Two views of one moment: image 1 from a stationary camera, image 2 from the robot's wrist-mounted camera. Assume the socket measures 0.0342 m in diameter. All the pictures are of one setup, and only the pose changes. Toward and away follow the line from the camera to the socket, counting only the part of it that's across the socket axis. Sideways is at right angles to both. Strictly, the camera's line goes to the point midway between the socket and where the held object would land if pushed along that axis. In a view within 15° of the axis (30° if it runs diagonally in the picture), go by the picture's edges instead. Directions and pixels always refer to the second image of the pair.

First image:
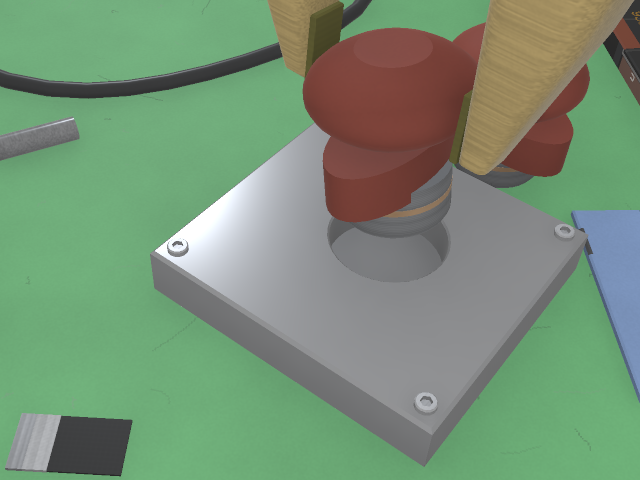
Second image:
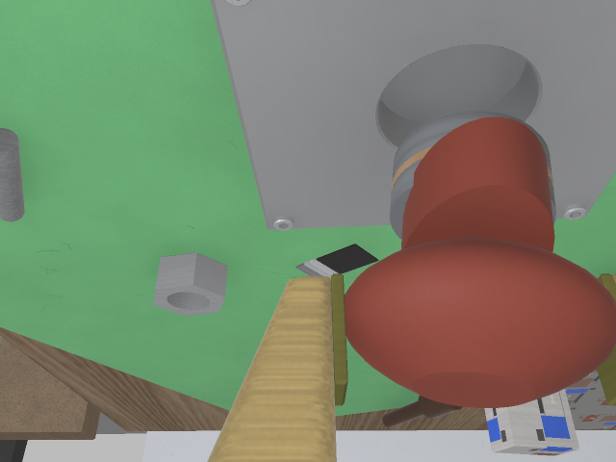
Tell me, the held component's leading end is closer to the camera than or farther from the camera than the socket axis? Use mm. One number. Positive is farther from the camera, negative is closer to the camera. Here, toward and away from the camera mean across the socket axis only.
+0.8

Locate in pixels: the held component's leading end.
[468, 160]

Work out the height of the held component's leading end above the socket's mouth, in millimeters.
13.6

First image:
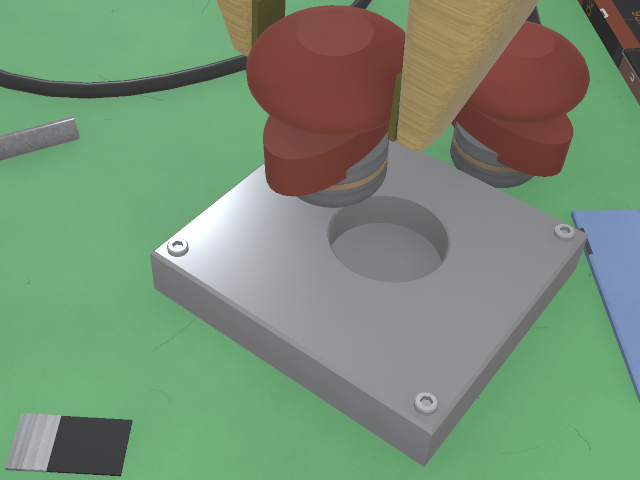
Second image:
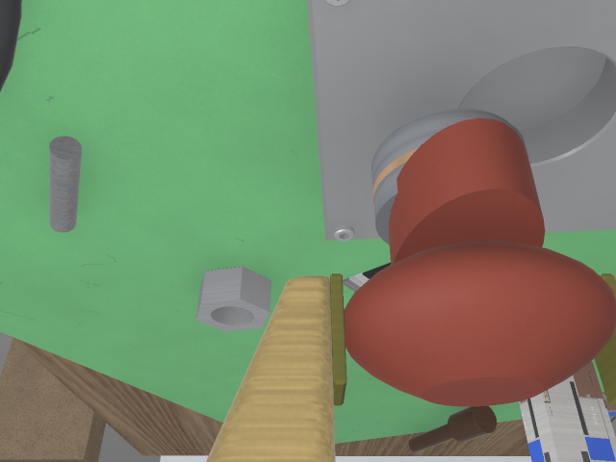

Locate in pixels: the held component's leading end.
[445, 157]

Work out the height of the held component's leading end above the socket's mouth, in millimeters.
11.8

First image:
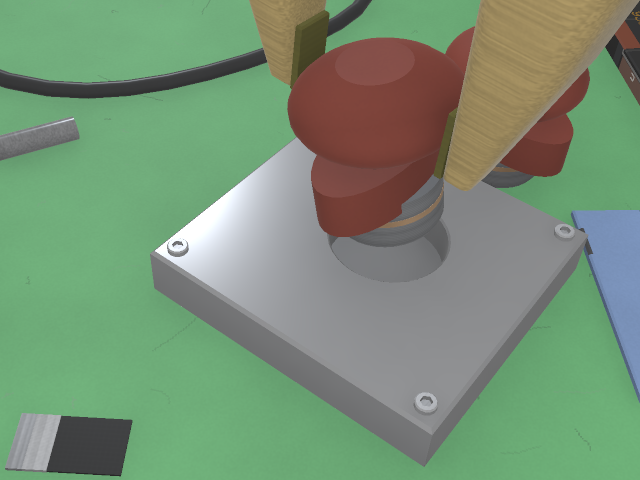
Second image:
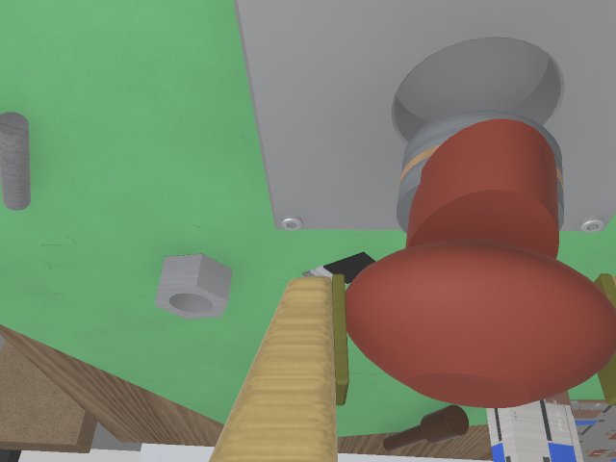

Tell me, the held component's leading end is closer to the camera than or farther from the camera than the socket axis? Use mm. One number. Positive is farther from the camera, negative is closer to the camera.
+2.2

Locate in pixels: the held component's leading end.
[479, 158]

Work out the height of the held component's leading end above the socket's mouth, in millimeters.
12.1
